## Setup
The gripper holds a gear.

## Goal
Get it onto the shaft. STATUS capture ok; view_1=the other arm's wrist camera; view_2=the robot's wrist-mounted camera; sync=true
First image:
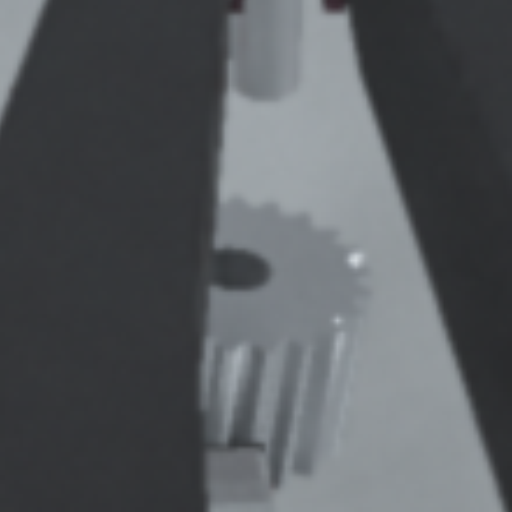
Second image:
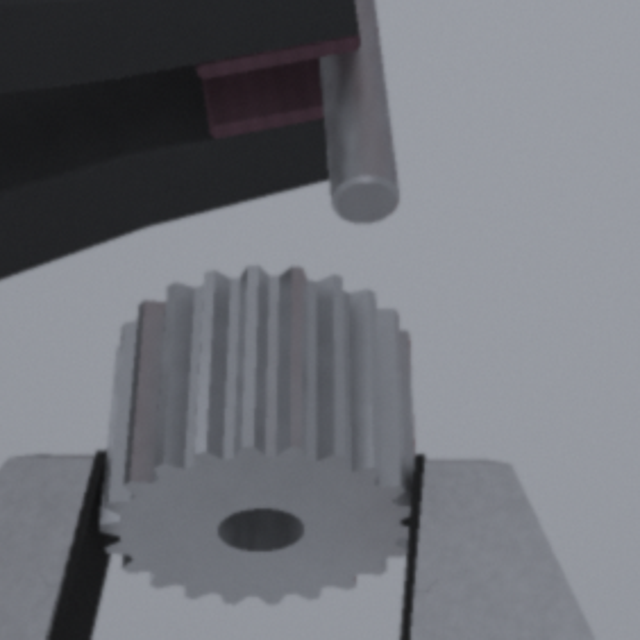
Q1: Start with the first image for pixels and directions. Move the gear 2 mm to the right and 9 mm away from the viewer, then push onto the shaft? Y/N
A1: No. Tilt the gear's rear end 5° to the right and 4° away from the viewer, pivoting on its leading end. Then make that move, and slide it straight on.
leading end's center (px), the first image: (233, 269)
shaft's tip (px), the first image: (264, 85)
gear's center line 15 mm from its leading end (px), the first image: (213, 408)
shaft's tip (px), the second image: (366, 203)
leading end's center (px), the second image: (265, 353)
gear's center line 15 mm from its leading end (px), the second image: (261, 527)
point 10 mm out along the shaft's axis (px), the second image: (375, 294)
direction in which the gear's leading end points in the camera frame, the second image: [-0.07, -0.71, 0.70]
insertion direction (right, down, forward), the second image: [-0.13, -0.64, 0.76]
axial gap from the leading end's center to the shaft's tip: 12 mm
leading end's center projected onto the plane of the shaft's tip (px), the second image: (260, 239)
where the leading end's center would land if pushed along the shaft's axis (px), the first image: (238, 149)
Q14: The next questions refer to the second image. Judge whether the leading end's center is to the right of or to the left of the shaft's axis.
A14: left
